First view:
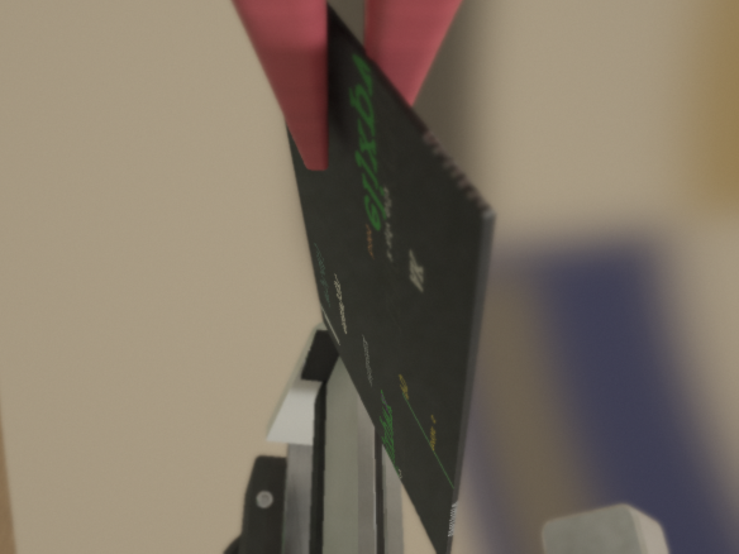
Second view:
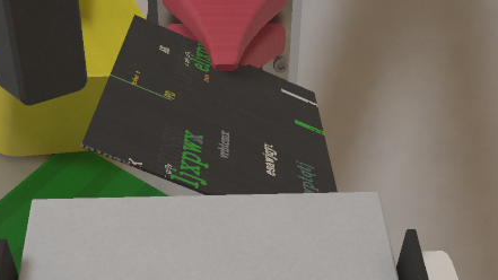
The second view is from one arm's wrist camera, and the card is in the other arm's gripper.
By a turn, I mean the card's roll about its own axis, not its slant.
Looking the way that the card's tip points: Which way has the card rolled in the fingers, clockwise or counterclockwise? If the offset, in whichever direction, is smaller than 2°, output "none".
Counterclockwise

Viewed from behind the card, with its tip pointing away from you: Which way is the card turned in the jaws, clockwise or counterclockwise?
Counterclockwise

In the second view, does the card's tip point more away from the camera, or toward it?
Toward

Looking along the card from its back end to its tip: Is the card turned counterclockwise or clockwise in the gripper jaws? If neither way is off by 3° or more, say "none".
Counterclockwise

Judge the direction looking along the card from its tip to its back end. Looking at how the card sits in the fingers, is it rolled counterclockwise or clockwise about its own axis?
Clockwise
